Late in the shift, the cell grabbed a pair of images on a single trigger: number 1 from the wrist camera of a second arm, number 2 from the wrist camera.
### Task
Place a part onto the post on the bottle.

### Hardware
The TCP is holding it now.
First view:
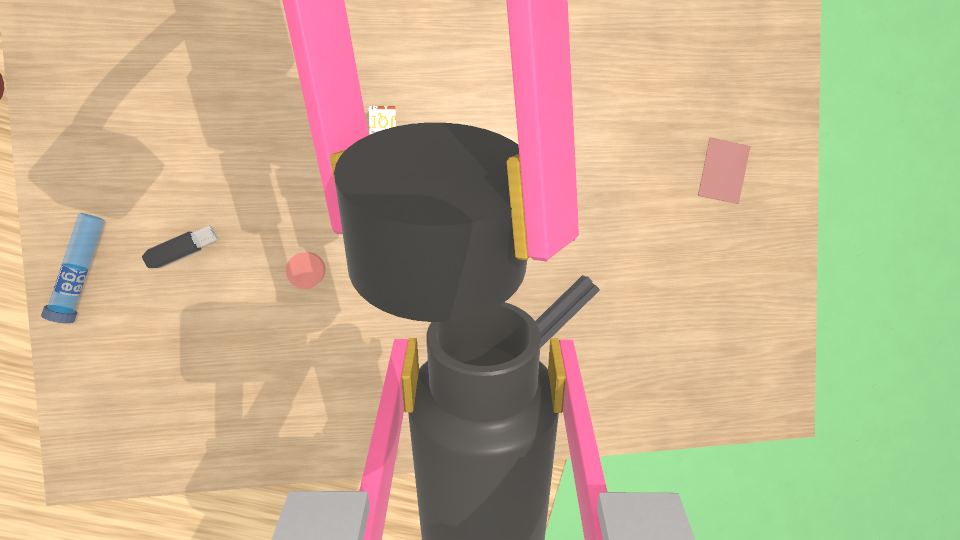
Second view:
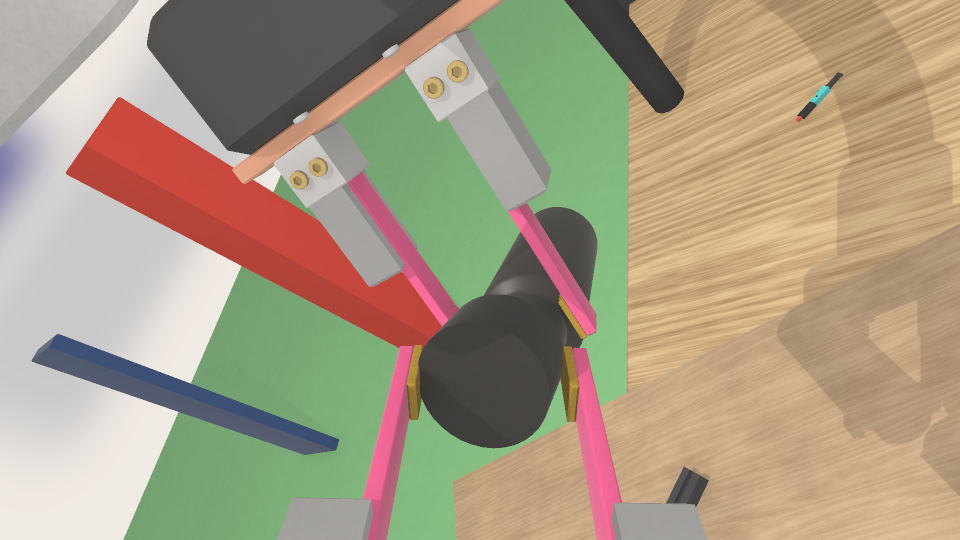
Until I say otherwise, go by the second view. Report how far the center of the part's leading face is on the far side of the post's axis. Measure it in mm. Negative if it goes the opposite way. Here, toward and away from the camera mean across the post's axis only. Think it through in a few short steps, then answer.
The second view: leading end at (503, 352), post at (520, 351)
The first view: leading end at (437, 260), post at (483, 332)
Let g be the gap along the axis, d the offset away from the second view's camera, and s the offset to the right in the second view
s ≈ -4.5 mm
In the second view it looks 1.7 mm out along the axis: 0.51 g + 0.86 d + 0.02 s = 1.7
In the first view it looks 13.3 mm out along the axis: 0.76 g + 0.43 d + 0.49 s = 13.3
Solving: g = 28.9 mm, d = -15.1 mm
Final answer: -15.1

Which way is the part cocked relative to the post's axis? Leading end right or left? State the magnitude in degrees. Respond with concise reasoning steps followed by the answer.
Leading end at (503, 352)
10 mm back along its center line: (492, 369)
If it were straight, that would be at (495, 371)
The difference has a component of 3.8 px left
At about 4.04 px/mm, that's 3.8 / 4.04 = 0.9 mm
Its back end leans asin(0.9 / 10) = 5° that way, so its leading end points right
Final answer: Right, 5 degrees

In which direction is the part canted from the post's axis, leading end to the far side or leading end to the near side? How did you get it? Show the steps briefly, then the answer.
If it were straight, the part would be seen about 31° from end-on
It's seen about 30° from end-on
Its back end leans 31 - 30 = 1° to the near side, so its leading end points to the far side
Final answer: Far side
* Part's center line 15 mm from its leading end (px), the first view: (436, 190)
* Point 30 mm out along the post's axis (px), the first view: (483, 220)
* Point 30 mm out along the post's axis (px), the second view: (502, 404)
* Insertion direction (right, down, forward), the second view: [0.23, -0.35, 0.91]
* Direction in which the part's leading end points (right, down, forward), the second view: [0.31, -0.29, 0.90]
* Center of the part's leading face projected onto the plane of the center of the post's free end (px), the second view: (521, 306)
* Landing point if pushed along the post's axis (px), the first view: (443, 374)

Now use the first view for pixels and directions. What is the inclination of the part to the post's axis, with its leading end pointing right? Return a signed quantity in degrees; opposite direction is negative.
-2

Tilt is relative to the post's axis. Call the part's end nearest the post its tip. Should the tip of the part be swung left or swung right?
It should be swung right.
